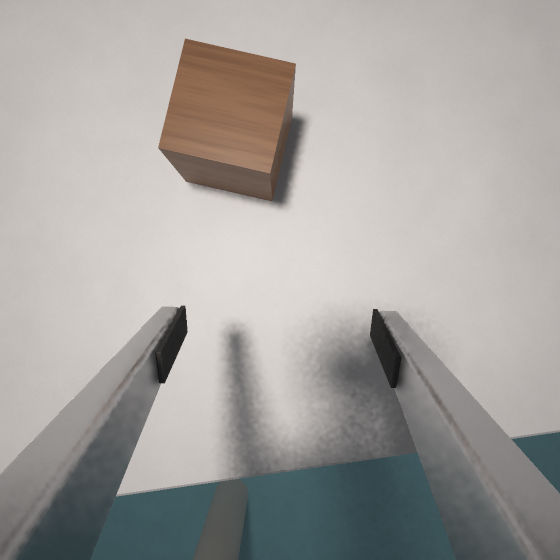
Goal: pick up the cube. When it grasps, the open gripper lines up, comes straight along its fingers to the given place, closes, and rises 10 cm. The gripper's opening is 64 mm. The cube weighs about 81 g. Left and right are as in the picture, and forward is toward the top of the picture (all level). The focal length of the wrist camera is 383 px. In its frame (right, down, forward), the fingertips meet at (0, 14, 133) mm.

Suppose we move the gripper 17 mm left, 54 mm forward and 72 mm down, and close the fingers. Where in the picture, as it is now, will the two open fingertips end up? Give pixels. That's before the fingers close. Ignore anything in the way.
(188, 209) and (306, 212)

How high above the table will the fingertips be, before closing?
14 mm

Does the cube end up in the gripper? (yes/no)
no

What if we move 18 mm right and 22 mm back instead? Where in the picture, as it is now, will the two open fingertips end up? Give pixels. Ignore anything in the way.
(239, 382) and (424, 385)

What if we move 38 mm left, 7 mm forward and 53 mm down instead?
(136, 296) and (267, 299)

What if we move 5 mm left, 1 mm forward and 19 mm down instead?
(185, 313) and (347, 316)

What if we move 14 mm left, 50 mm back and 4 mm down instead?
(147, 460) and (329, 463)

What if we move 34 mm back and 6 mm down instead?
(189, 413) and (368, 416)

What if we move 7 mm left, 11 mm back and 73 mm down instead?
(205, 331) and (325, 333)

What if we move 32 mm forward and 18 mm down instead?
(198, 236) and (359, 239)

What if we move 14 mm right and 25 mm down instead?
(236, 314) and (391, 317)
